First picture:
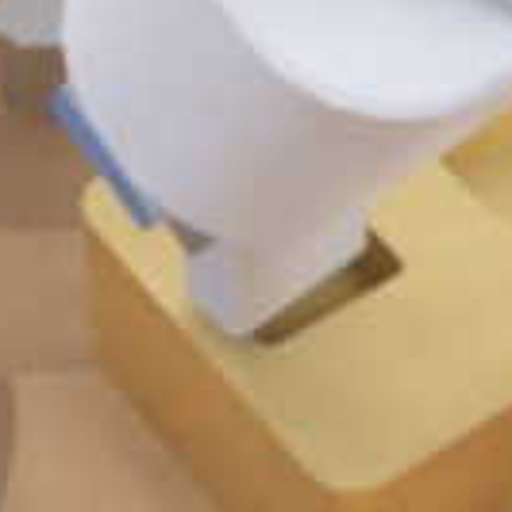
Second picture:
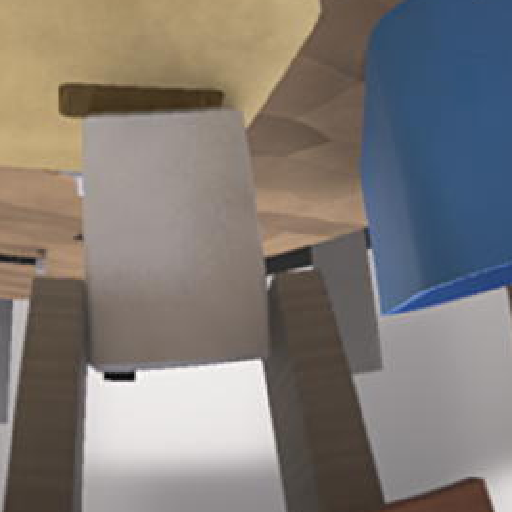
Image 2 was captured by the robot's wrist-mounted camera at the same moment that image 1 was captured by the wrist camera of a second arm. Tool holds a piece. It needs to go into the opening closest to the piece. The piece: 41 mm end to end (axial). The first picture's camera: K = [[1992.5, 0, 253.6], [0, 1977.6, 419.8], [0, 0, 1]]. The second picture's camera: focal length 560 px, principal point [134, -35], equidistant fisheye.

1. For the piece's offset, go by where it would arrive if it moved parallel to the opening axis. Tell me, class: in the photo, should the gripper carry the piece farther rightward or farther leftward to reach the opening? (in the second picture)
It should carry it farther leftward.
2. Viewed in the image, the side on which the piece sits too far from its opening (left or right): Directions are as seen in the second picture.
Right
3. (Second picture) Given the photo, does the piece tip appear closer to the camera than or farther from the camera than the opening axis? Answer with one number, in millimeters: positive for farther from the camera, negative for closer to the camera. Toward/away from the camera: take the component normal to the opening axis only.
4
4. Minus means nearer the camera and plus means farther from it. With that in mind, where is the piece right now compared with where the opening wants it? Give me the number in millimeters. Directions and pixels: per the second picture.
+4 mm
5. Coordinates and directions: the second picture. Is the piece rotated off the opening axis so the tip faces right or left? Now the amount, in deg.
Left, 2.7°
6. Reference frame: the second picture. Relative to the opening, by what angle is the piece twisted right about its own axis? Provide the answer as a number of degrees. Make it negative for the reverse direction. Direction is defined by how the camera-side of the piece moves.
-5.2
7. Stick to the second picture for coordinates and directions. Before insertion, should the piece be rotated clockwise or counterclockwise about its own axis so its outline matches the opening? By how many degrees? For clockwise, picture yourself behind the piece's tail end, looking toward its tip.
Clockwise, 5.2°
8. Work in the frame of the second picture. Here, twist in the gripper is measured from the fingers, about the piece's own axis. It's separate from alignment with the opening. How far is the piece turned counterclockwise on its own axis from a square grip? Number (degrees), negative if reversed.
0.0
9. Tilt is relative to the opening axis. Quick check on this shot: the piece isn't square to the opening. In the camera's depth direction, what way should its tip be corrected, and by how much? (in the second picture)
Away from the camera, 1.6°
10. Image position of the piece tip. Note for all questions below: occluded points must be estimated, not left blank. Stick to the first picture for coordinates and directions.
[276, 271]
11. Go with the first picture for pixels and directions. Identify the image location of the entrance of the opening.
[313, 281]
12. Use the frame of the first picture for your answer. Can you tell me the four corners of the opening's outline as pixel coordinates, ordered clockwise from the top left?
[214, 293], [357, 213], [410, 268], [266, 351]
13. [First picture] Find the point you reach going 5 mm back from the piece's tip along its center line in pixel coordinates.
[276, 251]
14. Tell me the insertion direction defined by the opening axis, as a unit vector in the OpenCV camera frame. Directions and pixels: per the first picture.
[-0.03, 0.55, 0.83]
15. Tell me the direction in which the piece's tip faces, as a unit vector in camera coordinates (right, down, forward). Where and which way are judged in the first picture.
[0.02, 0.54, 0.84]
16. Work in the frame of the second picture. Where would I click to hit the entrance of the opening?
[139, 105]
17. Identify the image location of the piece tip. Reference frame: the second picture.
[161, 122]
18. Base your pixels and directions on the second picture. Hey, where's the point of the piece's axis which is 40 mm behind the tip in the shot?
[179, 358]
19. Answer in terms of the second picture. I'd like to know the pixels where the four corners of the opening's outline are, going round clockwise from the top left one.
[58, 82], [228, 89], [210, 123], [59, 116]
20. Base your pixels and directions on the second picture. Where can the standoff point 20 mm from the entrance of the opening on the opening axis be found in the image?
[140, 221]
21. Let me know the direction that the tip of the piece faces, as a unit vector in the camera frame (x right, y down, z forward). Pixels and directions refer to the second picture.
[-0.05, -0.78, 0.62]
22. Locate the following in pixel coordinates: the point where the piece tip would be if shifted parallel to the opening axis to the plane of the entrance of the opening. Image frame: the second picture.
[161, 115]
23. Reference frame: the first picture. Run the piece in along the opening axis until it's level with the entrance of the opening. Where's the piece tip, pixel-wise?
[276, 277]
